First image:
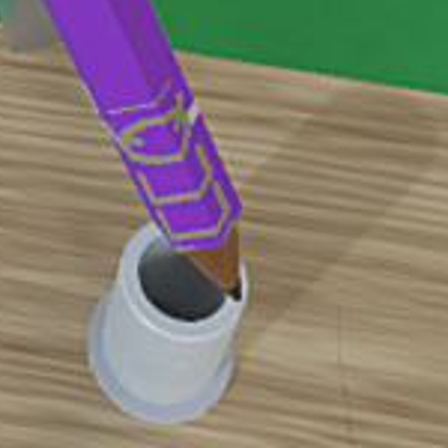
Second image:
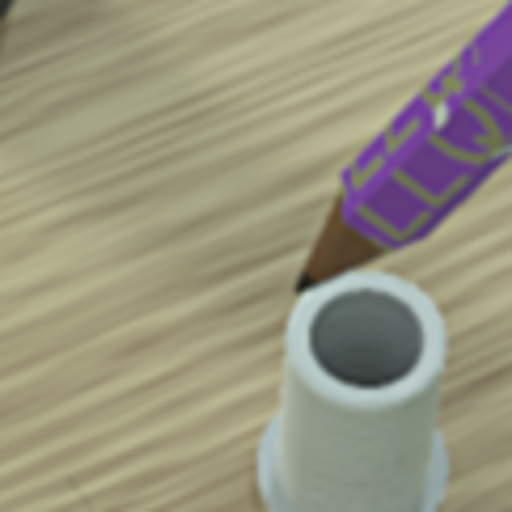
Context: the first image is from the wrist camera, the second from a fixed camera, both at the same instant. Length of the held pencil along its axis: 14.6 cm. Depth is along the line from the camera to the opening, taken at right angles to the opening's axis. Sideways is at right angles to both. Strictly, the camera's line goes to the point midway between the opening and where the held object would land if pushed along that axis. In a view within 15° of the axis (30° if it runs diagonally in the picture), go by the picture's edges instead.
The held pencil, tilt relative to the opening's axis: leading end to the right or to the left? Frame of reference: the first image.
Right

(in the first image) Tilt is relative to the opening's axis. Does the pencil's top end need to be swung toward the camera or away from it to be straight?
The top end needs to be swung toward the camera.

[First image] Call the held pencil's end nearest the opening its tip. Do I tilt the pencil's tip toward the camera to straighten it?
No.

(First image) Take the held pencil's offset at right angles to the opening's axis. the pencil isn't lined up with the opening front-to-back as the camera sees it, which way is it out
forward, toward the camera
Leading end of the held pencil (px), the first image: (237,297)
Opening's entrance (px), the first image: (183,275)
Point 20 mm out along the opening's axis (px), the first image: (205,213)
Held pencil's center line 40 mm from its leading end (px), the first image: (137,89)
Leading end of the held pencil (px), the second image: (298,290)
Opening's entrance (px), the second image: (366,338)
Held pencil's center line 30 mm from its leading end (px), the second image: (450,139)
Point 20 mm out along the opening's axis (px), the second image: (378,235)
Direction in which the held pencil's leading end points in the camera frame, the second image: [-0.49, 0.44, 0.75]
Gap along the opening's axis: 0.73 cm
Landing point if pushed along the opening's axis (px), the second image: (295,327)
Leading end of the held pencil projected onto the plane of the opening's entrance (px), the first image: (228,318)
